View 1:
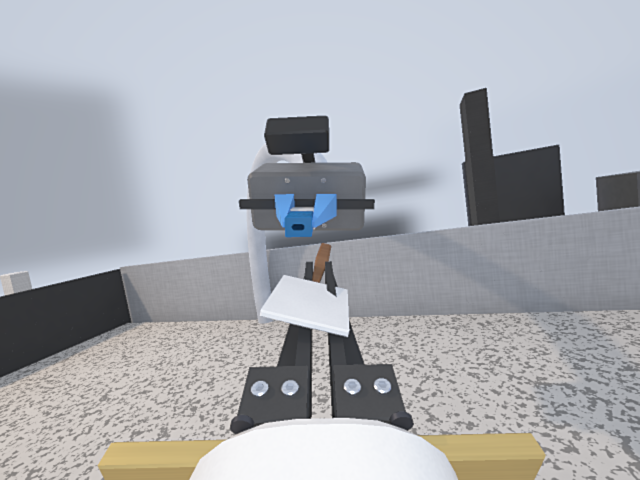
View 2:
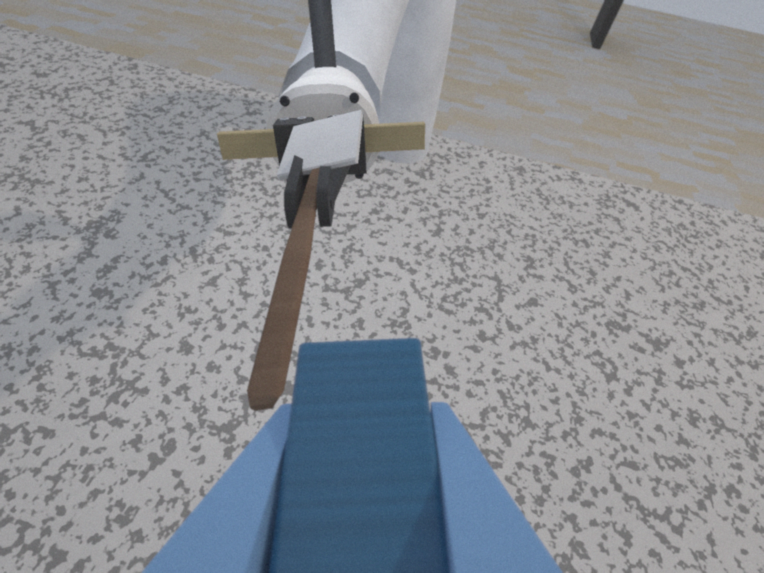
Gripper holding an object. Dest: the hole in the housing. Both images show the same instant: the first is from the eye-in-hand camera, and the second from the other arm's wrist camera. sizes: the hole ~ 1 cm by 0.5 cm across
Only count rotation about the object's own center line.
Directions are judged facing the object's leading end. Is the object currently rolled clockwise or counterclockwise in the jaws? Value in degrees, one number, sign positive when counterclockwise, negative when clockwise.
13
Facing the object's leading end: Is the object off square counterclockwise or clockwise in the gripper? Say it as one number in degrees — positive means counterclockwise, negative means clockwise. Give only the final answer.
13
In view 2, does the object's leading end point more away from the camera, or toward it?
Toward
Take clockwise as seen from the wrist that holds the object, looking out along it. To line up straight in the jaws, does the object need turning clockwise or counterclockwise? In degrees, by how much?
Counterclockwise, 13 degrees
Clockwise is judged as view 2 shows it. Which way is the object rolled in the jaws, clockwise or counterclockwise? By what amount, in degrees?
Counterclockwise, 13 degrees
